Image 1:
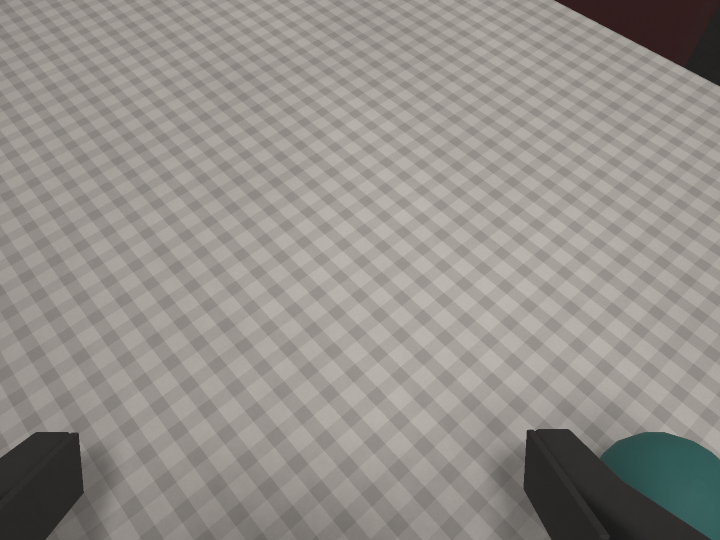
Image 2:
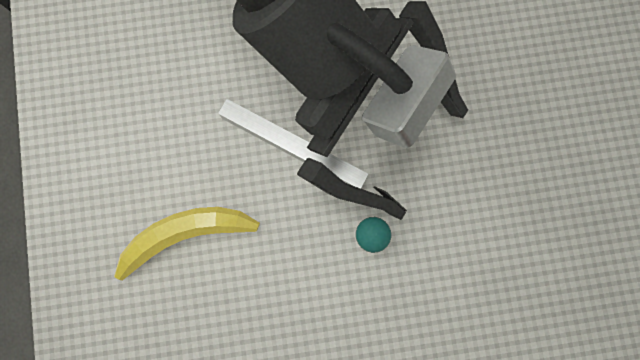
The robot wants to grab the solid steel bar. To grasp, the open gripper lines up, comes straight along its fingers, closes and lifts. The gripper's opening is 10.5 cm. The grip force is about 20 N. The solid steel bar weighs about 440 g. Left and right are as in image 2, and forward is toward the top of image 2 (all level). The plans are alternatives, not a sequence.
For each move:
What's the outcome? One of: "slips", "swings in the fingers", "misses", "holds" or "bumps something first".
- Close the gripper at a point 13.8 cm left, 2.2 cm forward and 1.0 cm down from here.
holds
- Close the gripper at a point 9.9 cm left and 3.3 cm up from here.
misses
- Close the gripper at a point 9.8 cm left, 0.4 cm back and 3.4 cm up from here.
misses
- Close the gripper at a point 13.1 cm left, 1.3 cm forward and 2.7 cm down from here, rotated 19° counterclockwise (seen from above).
bumps something first
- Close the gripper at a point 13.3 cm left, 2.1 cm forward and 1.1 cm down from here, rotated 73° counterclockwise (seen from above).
bumps something first
